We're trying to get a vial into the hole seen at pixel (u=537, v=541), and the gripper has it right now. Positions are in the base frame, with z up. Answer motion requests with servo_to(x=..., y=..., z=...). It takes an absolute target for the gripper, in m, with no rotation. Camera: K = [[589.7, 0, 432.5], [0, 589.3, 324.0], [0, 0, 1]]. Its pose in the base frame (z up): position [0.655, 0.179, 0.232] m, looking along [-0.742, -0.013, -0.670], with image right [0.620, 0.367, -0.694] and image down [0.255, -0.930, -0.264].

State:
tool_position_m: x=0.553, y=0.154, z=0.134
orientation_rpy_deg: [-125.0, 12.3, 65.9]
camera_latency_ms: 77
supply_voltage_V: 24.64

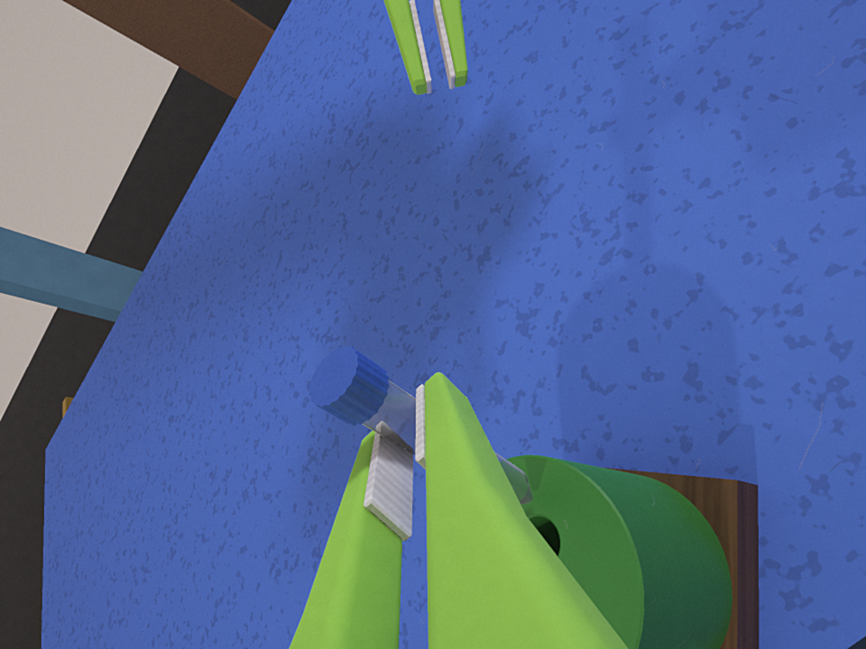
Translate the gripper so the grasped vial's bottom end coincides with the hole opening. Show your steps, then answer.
Now at x=0.553, y=0.154, z=0.134
Move by x=0.006, y=-0.010, z=-0.003
x: 0.553 + 0.006 = 0.559
y: 0.154 - 0.010 = 0.144
z: 0.134 - 0.003 = 0.131
=> servo_to(x=0.559, y=0.144, z=0.131)
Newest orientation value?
[-125.0, 12.3, 65.9]
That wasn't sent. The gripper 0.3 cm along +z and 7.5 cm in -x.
servo_to(x=0.478, y=0.154, z=0.137)
